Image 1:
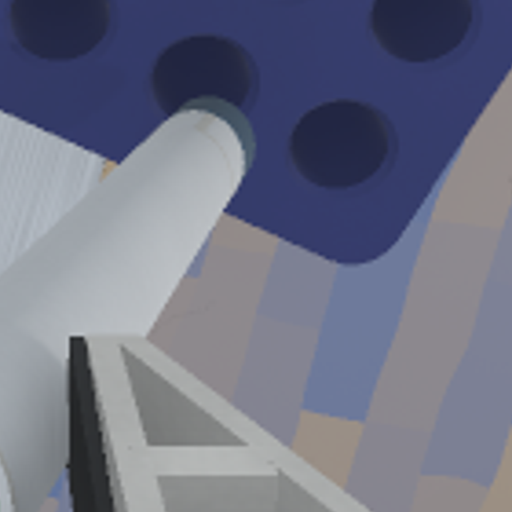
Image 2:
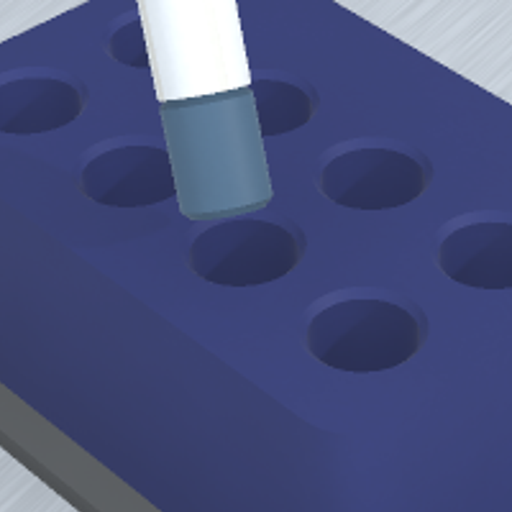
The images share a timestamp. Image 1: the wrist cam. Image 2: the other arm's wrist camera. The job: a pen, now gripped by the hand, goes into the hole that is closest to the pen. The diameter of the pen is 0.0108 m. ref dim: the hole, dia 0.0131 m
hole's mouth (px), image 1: x=202, y=85
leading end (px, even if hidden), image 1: x=212, y=140
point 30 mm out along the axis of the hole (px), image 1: x=254, y=232
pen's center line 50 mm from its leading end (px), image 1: x=147, y=219
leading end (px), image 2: x=228, y=212
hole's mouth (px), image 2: x=243, y=246
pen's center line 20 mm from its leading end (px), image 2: x=193, y=37
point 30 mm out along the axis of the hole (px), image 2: x=226, y=26
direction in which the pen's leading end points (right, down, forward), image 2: [0.17, 0.94, 0.30]
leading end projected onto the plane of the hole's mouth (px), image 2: x=232, y=262
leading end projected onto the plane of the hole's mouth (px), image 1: x=201, y=107

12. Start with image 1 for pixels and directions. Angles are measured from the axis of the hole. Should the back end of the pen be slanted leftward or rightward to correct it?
It should be slanted rightward.

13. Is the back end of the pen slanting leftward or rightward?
It slants leftward.

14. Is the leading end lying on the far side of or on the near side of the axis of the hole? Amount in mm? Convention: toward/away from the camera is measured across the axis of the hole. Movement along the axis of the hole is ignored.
far side, 3.1 mm

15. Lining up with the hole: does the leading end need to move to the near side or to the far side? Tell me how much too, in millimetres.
near side, 3.1 mm

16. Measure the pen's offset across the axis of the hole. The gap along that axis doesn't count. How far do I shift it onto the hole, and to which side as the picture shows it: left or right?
1.1 mm to the right

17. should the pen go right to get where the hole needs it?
yes

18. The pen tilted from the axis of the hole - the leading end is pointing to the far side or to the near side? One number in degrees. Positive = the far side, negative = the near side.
29

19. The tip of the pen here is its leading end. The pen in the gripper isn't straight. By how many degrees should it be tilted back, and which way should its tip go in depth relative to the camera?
29°, tip toward the camera
